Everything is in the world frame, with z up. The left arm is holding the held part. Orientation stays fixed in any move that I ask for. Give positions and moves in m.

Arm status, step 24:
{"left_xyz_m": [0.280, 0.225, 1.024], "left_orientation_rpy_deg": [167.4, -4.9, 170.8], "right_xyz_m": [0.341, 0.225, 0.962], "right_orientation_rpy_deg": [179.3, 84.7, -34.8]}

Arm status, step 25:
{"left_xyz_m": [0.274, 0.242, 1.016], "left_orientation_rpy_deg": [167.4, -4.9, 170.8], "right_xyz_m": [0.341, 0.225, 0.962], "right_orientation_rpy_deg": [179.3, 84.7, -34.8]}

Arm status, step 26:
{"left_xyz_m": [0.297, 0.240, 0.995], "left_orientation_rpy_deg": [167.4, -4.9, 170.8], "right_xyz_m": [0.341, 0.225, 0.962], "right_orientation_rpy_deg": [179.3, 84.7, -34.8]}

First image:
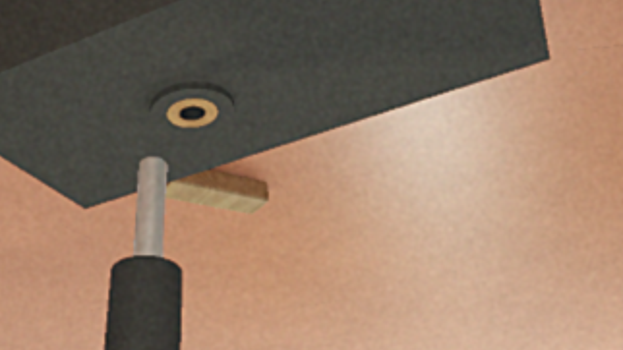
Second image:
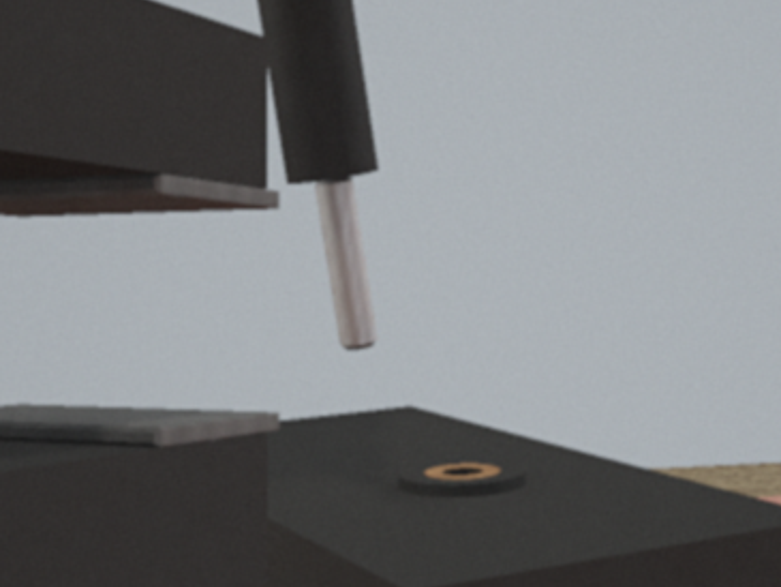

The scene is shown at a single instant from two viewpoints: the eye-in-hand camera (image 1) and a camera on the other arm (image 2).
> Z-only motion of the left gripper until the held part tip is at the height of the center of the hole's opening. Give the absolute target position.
[0.297, 0.240, 0.980]
